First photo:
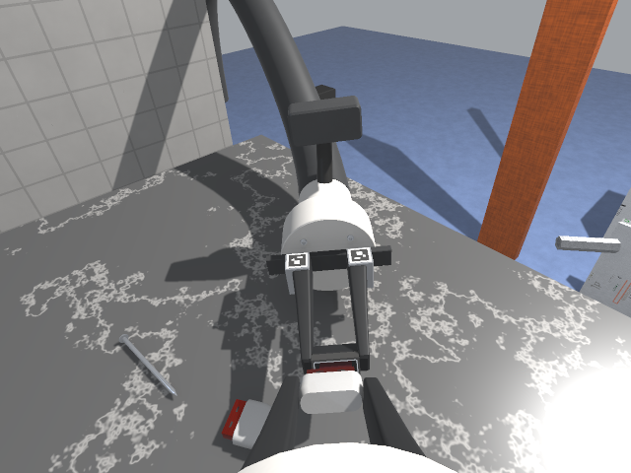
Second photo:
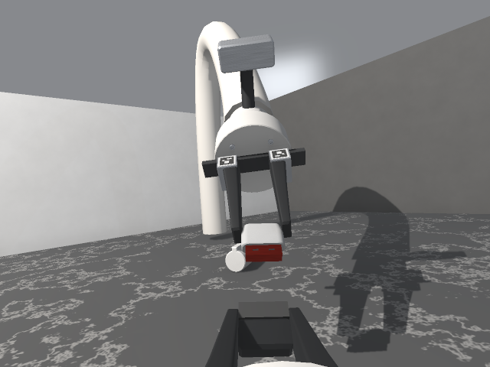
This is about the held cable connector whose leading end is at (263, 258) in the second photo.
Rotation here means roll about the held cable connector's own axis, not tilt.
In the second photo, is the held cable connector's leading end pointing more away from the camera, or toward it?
Toward
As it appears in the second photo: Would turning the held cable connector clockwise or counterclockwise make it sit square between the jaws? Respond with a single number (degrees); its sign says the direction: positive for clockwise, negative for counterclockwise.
-6
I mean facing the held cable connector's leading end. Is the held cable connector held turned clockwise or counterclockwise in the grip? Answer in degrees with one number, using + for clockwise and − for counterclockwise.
6
